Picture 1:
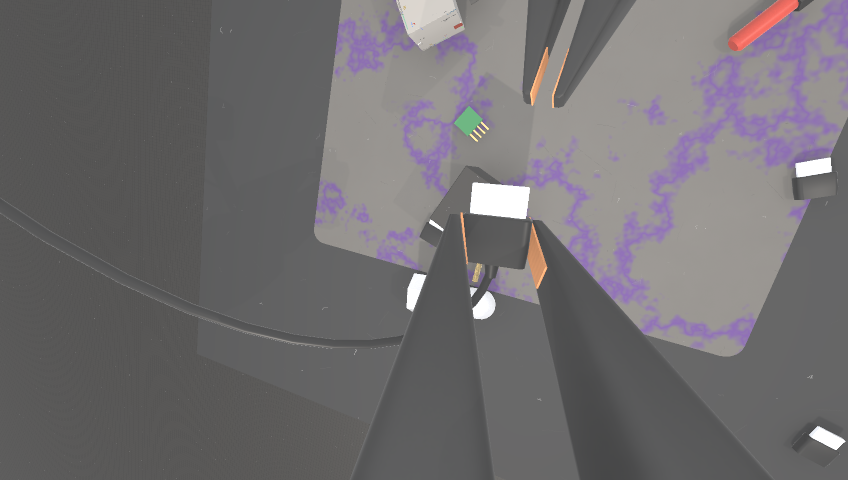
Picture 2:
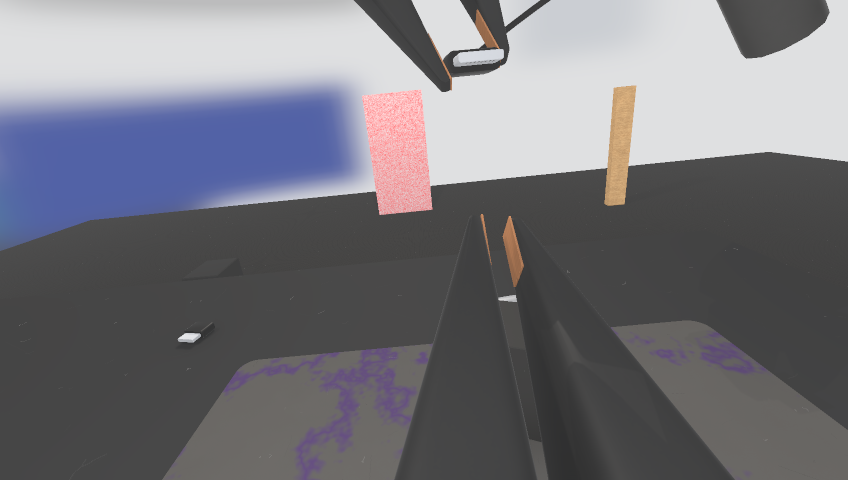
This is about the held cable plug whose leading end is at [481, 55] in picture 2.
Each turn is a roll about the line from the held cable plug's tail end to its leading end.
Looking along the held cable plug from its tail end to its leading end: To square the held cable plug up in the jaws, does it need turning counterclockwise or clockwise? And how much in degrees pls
clockwise, 18.3 degrees
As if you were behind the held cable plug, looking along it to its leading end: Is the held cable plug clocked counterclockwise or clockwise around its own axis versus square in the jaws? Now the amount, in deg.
counterclockwise, 18.3 degrees
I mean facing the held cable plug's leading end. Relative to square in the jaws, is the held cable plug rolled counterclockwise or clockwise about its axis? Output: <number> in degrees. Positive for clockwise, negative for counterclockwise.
18.3
